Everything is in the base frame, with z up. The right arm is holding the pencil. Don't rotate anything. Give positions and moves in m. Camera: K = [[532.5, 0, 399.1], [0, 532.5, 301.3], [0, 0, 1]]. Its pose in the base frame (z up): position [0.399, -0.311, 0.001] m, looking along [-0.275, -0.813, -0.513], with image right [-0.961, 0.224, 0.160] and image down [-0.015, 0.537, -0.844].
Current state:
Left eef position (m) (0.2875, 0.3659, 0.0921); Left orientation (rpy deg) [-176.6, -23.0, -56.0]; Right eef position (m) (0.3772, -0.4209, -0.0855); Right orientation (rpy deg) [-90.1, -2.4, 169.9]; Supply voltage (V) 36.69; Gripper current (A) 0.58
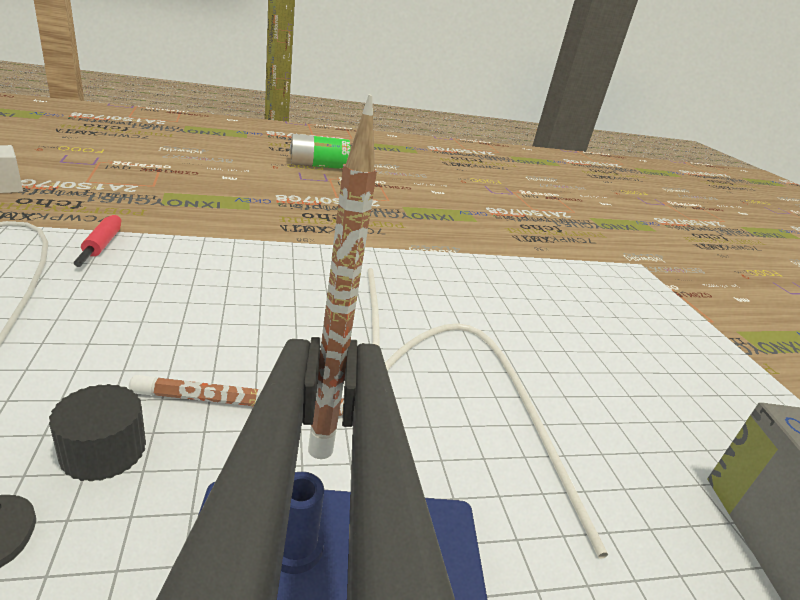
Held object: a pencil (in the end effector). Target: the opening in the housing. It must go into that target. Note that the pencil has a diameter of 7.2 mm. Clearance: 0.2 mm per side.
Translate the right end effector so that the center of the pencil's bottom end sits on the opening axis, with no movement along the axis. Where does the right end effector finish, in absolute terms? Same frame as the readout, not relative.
(0.3827, -0.4134, -0.0855)
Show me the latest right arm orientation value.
[-90.1, -2.4, 169.9]
